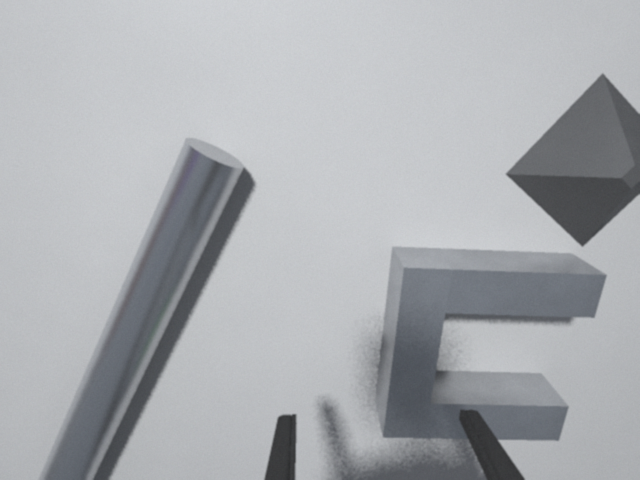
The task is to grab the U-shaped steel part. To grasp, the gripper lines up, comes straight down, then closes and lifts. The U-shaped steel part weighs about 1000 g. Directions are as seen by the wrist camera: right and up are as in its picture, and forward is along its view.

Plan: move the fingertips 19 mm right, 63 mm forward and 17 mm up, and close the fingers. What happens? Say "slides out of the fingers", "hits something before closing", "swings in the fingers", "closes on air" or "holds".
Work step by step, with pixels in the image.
Open fingertips: (340, 332) and (456, 330)
Their height above the table: 8 mm
Way in: clear.
The fingers overlap it by 19 mm from their tips.
Width at the pads: 21 mm
Once gripped, the pads press on it head-on.
Weight: about 1000 g
Center of mass: (462, 345), 29 mm horizontally from the middle of where it's gripped
The pads can hold that.
Answer: holds
